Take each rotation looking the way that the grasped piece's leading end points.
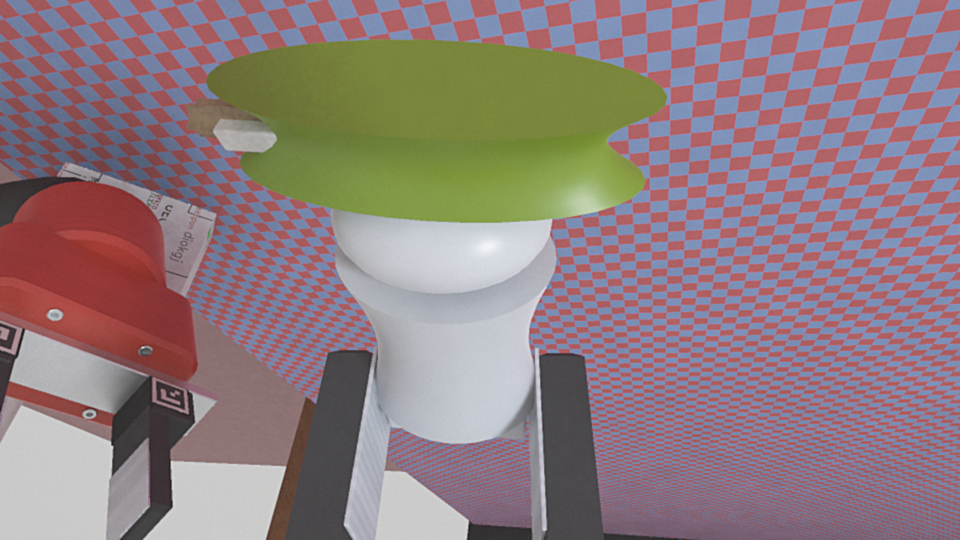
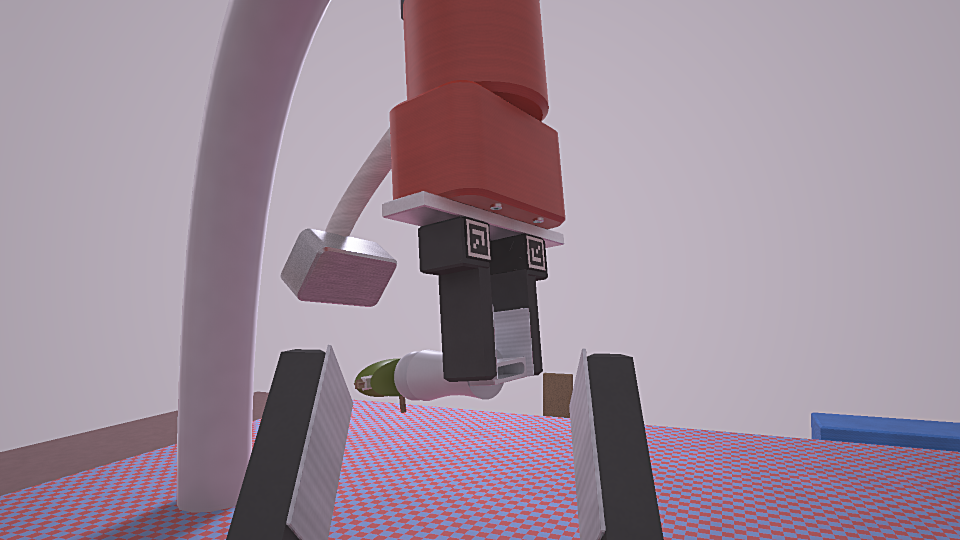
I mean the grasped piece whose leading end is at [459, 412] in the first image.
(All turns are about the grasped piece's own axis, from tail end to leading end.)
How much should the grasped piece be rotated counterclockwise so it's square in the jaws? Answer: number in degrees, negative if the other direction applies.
5
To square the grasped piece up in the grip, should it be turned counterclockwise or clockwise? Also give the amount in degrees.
5° counterclockwise
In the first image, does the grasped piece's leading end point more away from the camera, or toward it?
away
